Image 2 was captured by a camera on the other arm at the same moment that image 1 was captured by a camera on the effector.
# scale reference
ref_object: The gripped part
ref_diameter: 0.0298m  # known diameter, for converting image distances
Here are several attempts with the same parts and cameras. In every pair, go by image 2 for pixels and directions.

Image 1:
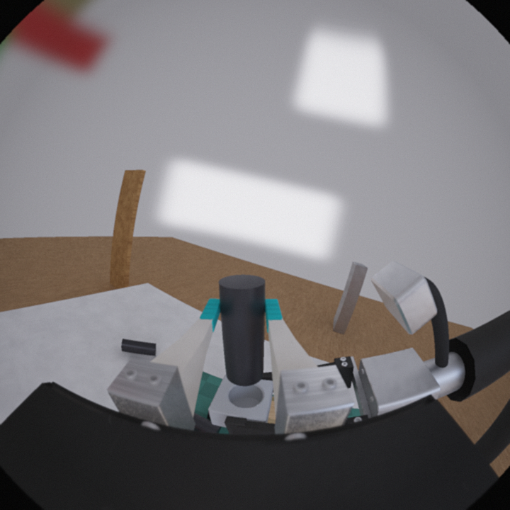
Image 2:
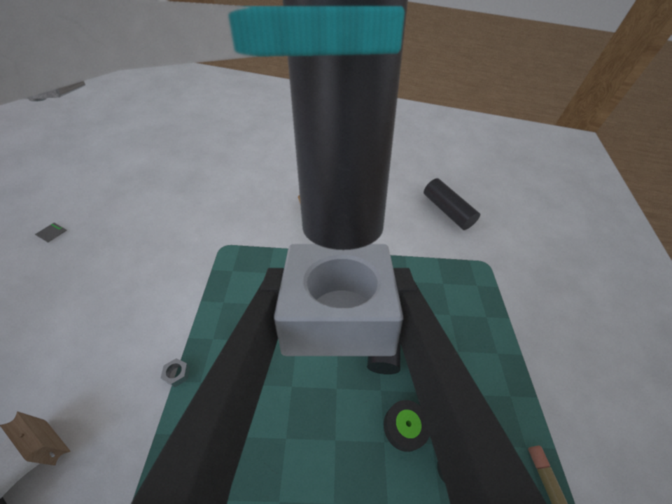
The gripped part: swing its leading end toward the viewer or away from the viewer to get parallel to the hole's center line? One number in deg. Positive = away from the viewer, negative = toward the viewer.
0.0
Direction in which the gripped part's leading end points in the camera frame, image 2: [0.00, 0.78, 0.62]
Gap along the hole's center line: 27.1 mm

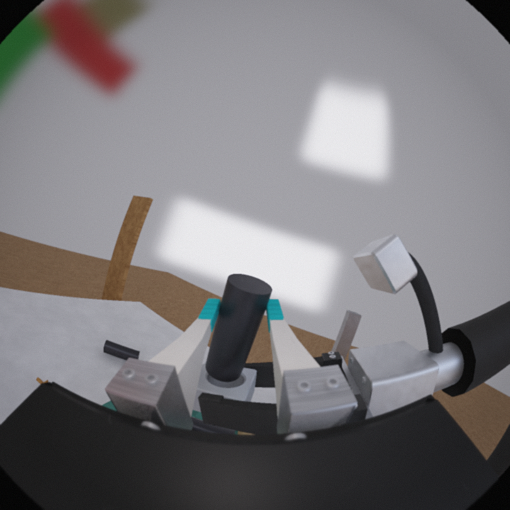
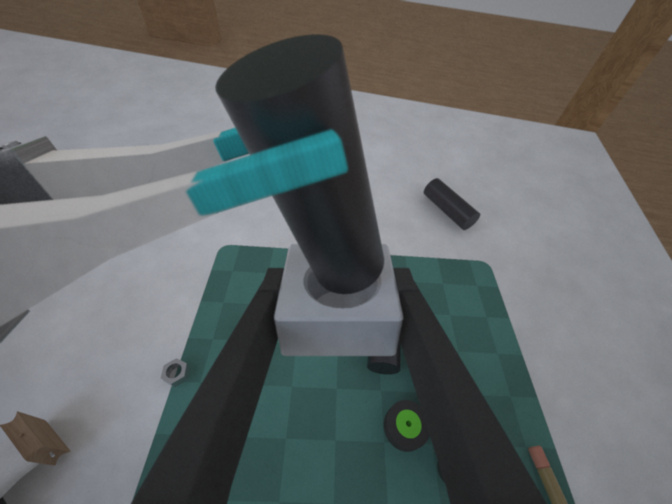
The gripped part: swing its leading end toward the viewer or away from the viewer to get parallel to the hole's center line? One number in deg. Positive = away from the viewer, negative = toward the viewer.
-14.8
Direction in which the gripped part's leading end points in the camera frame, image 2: [0.23, 0.59, 0.78]
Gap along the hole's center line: 6.3 mm

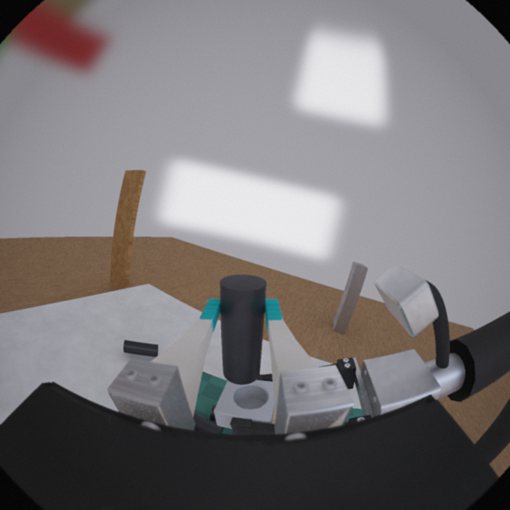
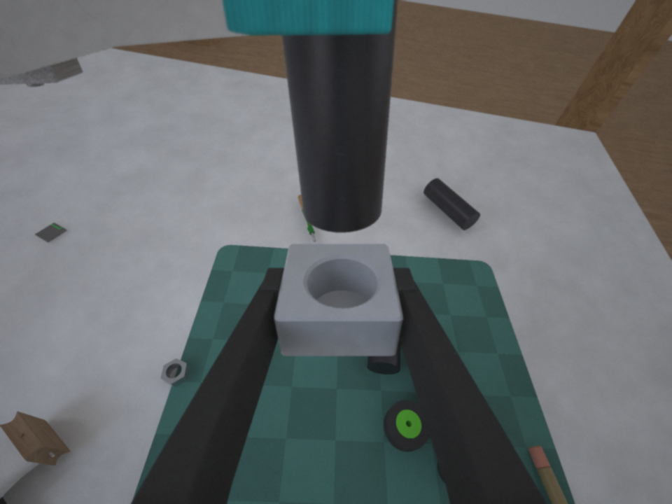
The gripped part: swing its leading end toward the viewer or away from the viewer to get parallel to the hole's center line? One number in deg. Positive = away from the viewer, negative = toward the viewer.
-3.0
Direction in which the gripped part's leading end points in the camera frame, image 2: [0.03, 0.75, 0.66]
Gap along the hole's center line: 30.1 mm
